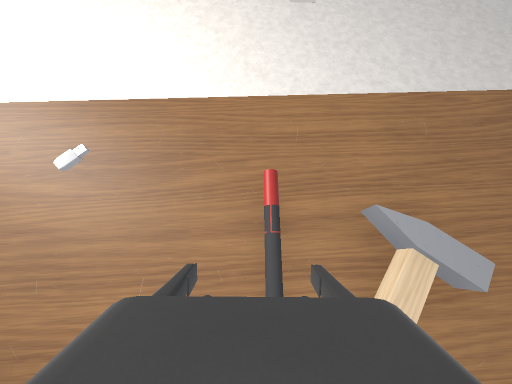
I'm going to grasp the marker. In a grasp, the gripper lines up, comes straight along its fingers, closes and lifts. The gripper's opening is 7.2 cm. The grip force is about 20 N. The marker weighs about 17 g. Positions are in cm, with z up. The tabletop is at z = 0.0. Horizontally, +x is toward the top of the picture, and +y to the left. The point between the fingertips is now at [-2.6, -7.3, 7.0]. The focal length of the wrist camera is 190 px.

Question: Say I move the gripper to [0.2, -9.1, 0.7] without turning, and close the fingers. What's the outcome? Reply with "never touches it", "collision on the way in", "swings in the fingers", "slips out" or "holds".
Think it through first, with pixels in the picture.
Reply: Open fingertips: [235, 237] and [307, 238]
Their height above the table: 0.7 cm
Way in: clear.
The fingers overlap it by 1.3 cm from their tips.
Width at the pads: 1.5 cm
Once gripped, the pads press on it head-on.
Weight: about 17 g
Center of mass: [272, 235]
The pads can hold that.
Answer: holds

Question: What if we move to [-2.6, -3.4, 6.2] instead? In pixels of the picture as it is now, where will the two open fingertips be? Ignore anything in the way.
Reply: [141, 271] and [249, 272]

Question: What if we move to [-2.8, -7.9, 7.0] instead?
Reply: [206, 275] and [319, 276]
